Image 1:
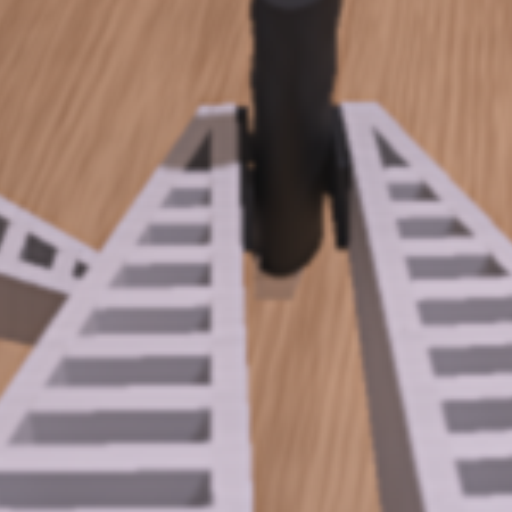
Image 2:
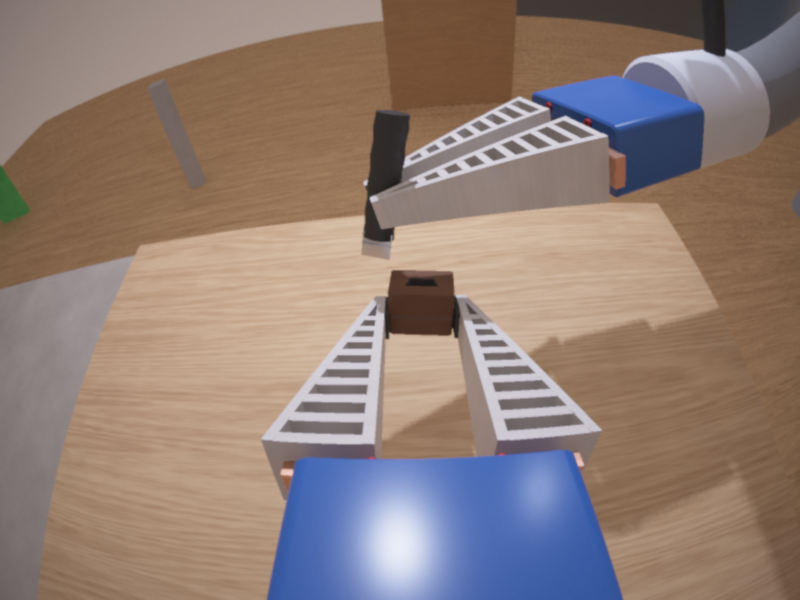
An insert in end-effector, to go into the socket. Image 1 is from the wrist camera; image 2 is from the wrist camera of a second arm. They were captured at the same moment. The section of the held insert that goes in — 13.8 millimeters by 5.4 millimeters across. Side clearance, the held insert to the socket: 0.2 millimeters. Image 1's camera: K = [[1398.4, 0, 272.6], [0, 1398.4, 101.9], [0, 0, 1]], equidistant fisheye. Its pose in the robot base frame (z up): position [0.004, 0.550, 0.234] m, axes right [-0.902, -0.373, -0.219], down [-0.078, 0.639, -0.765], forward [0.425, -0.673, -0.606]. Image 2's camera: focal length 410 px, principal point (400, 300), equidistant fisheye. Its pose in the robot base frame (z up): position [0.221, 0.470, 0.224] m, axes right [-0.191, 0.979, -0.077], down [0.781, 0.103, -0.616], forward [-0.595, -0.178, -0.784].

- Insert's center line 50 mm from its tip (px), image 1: (294, 63)
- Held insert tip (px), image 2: (376, 254)
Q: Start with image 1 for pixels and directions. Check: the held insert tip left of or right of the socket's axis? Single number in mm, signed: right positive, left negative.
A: 22.8
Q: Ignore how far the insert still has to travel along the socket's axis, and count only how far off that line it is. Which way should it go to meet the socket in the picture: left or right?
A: Left
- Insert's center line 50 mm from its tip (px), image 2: (387, 153)
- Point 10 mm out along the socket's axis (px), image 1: (130, 330)
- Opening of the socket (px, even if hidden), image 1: (132, 370)
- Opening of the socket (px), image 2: (421, 282)
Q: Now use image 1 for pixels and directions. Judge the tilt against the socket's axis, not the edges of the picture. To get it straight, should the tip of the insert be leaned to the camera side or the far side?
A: Lean it 8° to the camera side.
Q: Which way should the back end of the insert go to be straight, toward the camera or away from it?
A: Away from the camera, by 8°.
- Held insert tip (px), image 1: (286, 269)
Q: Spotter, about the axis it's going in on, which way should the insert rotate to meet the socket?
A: Counterclockwise
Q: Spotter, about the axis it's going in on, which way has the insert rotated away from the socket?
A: Clockwise
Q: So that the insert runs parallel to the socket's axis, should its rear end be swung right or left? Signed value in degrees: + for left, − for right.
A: -2
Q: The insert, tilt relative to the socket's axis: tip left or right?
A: Right
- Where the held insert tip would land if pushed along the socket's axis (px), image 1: (284, 283)
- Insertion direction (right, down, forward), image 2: [0.02, 0.81, 0.59]
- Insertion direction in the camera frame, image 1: [-0.04, 0.71, 0.70]
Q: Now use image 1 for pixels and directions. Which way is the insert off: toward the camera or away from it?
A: Away from the camera, 16.8 mm.
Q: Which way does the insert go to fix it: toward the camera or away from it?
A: Toward the camera, 16.8 mm.
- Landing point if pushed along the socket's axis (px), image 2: (376, 261)
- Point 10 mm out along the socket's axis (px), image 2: (421, 262)
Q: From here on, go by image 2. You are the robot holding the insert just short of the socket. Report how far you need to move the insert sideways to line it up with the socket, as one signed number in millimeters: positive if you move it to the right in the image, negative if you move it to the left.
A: +20.5 mm
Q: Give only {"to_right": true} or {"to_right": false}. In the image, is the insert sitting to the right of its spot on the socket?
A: {"to_right": false}
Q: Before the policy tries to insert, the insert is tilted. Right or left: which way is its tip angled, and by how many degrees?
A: Left, 8 degrees
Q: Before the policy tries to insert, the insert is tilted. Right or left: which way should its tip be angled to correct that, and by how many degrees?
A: Right, 8 degrees
